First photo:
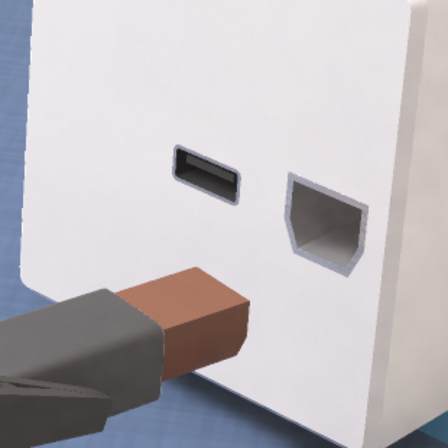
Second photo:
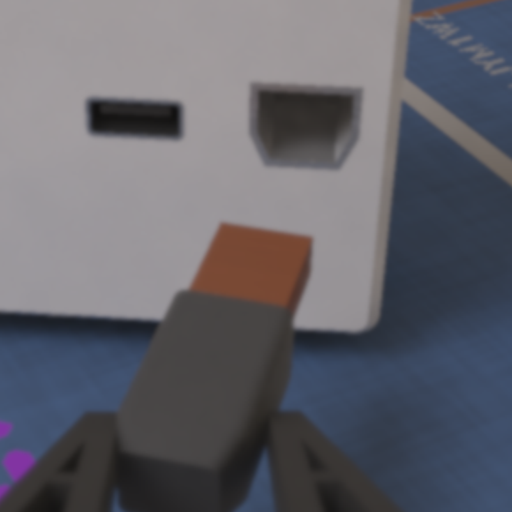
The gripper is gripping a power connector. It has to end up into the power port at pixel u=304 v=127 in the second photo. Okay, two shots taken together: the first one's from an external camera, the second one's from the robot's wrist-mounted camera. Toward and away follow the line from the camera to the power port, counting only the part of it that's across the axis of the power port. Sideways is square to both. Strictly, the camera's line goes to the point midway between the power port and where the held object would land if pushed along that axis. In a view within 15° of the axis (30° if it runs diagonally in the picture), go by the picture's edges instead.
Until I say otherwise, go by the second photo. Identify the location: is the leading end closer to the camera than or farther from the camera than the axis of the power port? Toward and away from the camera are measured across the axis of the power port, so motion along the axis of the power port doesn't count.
farther
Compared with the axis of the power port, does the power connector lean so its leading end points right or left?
right
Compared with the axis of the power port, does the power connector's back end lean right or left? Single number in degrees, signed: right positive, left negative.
-10
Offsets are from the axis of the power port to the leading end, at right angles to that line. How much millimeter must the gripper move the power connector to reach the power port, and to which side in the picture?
3.5 mm to the right
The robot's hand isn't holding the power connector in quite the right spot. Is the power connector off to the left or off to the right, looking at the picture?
It's off to the left.
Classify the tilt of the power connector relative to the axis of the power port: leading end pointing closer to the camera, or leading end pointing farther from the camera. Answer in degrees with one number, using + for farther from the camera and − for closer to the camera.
-1
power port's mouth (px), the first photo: (324, 226)
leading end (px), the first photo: (221, 312)
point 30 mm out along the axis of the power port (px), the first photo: (193, 290)
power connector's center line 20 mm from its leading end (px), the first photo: (113, 349)
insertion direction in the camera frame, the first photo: [0.67, -0.25, 0.70]
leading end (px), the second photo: (266, 259)
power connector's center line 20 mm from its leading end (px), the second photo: (227, 351)
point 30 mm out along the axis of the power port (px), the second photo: (294, 252)
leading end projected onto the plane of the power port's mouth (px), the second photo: (273, 185)
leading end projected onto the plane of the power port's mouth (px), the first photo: (298, 274)
